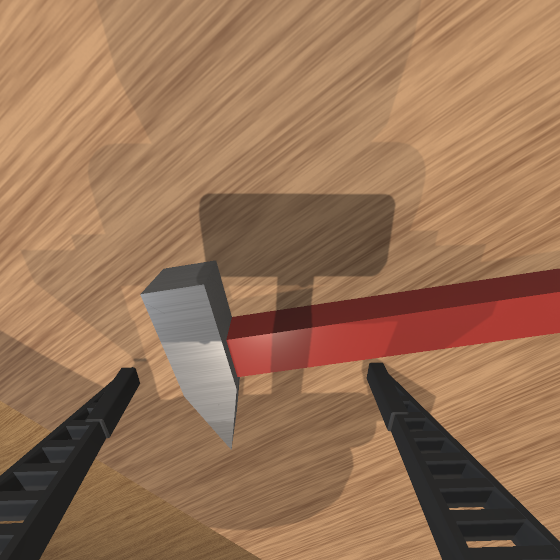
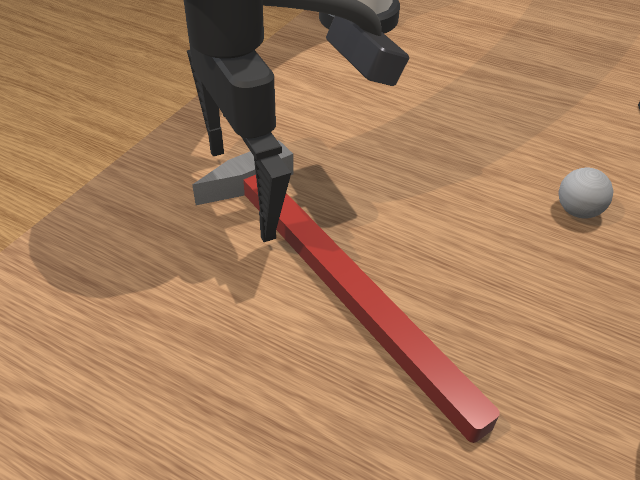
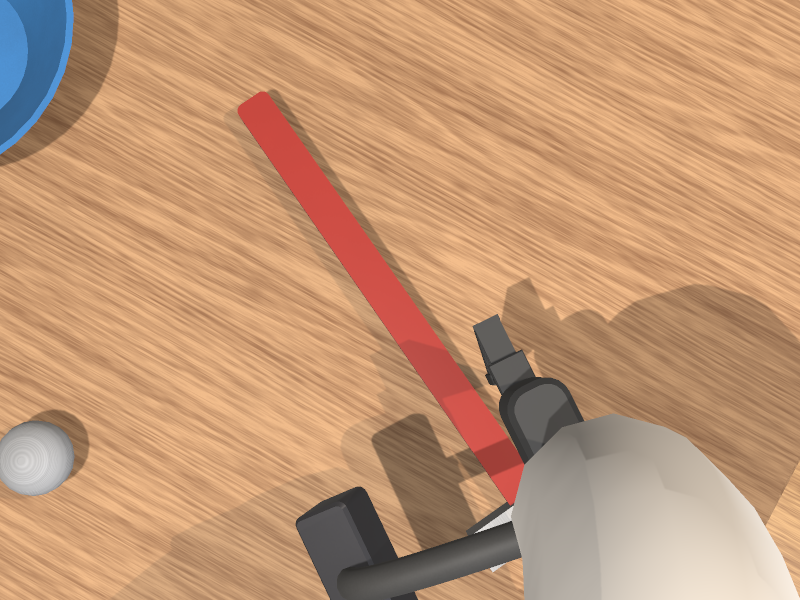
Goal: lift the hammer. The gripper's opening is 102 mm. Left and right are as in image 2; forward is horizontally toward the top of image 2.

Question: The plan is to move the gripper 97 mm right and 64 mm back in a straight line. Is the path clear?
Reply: No.
